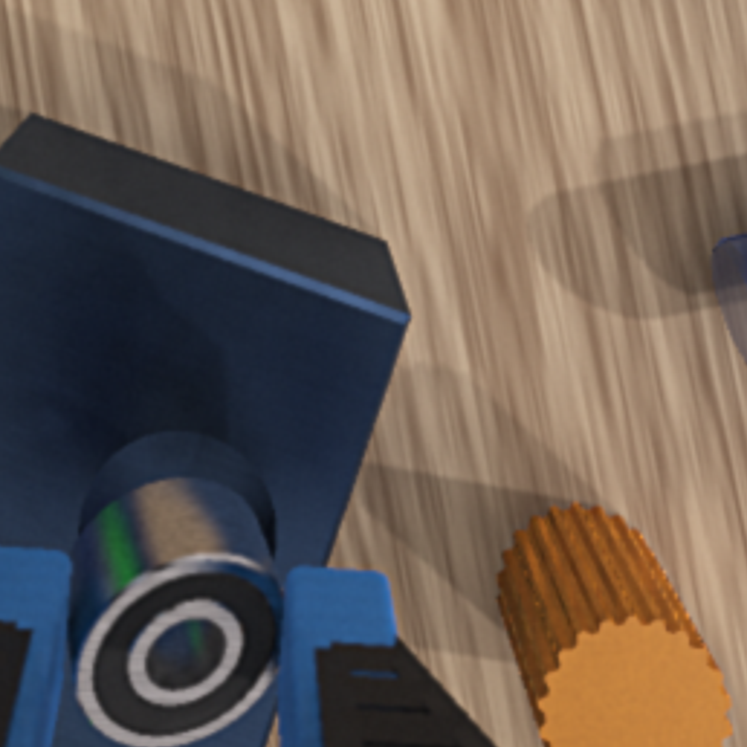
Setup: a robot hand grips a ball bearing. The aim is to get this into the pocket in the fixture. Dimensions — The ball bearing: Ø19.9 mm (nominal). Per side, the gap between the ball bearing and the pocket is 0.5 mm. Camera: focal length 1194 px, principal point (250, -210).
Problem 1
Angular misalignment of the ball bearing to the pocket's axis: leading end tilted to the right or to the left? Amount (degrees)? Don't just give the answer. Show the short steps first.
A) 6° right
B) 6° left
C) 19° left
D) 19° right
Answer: Leading end at (163, 569)
10 mm back along its center line: (187, 660)
If it were straight, that would be at (154, 636)
The difference has a component of 36.4 px to the right
At about 11.32 px/mm, that's 36.4 / 11.32 = 3.2 mm
Its rear end leans asin(3.2 / 10) = 19° that way, so its leading end points to the left
Answer: C

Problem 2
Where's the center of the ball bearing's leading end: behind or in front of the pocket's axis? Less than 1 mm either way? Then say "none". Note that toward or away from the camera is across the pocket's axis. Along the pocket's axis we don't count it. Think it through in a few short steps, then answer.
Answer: Leading end at (163, 569), pocket at (177, 533)
Gap along the axis ≈ 9.9 mm
Pushed straight in, it lands at (170, 513)
Its miss has a component of 18.5 px toward the viewer
Scale that way ≈ 9.87 px/mm
Offset = 18.5 / 9.87 = 1.9 mm
Answer: In front

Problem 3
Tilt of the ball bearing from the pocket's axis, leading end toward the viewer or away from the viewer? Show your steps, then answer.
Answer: Leading end at (163, 569)
10 mm back along its center line: (187, 660)
If it were straight, that would be at (154, 636)
The difference has a component of 24.7 px away from the viewer
At about 11.77 px/mm, that's 24.7 / 11.77 = 2.1 mm
Its rear end leans asin(2.1 / 10) = 12° that way, so its leading end points toward the viewer
Answer: Toward

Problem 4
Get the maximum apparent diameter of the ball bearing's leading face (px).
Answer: 216

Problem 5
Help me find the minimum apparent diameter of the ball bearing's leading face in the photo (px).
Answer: 162

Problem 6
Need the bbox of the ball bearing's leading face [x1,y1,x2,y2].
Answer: [60, 478, 261, 658]

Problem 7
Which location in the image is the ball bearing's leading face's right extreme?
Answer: (260, 556)

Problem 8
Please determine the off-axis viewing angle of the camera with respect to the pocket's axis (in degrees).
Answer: 29

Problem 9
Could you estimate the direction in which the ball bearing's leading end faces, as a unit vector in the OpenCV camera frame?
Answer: [-0.29, -0.19, 0.94]

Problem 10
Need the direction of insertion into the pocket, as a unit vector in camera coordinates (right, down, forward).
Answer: [0.01, 0.06, 1.00]

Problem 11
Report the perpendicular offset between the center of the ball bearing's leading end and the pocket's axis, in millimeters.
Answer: 2.1
